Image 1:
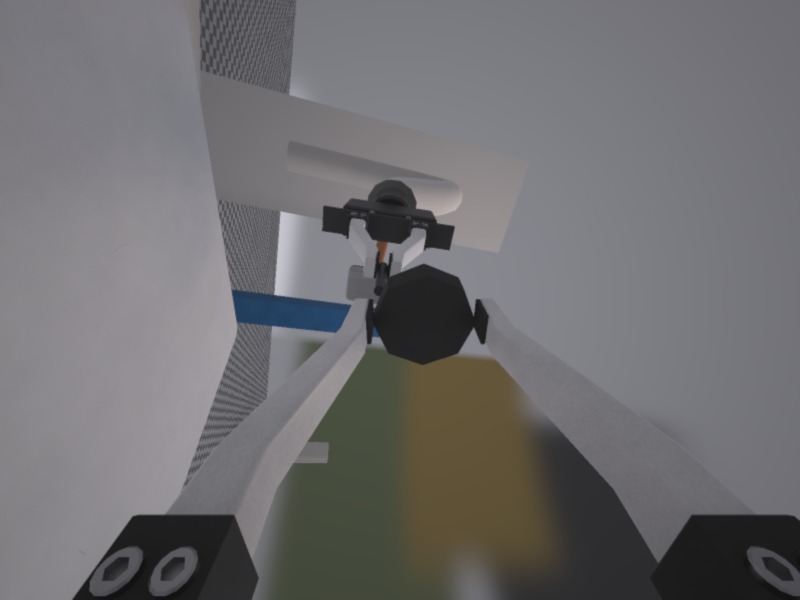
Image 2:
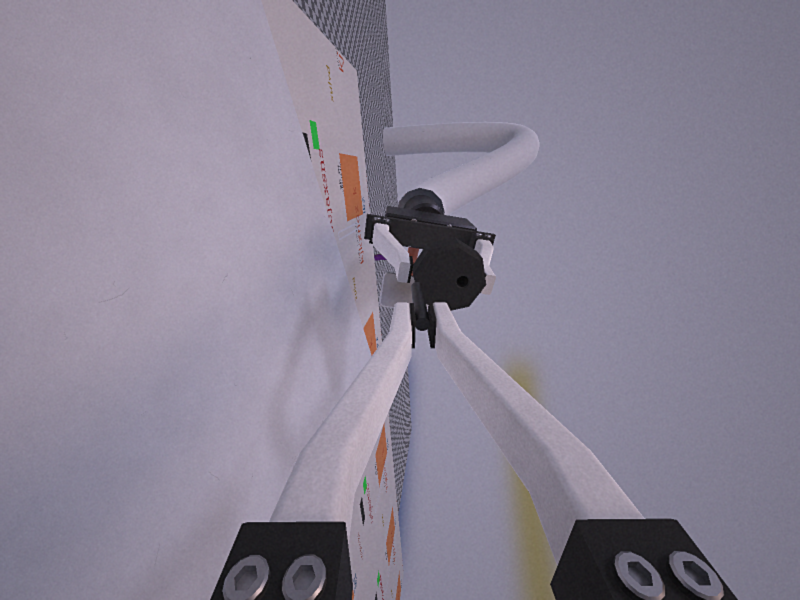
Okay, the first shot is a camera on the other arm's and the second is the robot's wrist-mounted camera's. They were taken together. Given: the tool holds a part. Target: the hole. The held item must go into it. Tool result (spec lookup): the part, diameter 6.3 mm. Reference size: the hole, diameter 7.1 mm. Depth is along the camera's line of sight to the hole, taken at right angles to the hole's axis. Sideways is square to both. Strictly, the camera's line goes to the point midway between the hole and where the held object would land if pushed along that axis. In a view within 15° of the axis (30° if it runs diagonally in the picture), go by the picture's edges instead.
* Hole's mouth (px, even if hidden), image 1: [437, 307]
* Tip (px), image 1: [379, 291]
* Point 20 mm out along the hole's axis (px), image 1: [433, 290]
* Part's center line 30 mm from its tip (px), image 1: [382, 271]
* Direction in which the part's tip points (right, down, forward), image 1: [0.00, 0.44, -0.90]
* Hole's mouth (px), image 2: [462, 281]
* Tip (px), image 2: [416, 287]
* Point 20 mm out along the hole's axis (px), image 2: [469, 295]
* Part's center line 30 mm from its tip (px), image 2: [420, 314]
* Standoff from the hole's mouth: 20.7 mm
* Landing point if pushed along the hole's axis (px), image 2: [414, 273]
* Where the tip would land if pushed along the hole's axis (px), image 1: [376, 308]
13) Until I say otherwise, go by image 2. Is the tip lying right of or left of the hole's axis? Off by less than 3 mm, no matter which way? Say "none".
Left
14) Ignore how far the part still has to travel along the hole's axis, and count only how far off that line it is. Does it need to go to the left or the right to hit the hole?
right
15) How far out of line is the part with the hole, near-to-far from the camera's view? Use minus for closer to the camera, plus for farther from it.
-14.9 mm
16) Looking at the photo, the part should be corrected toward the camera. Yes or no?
No
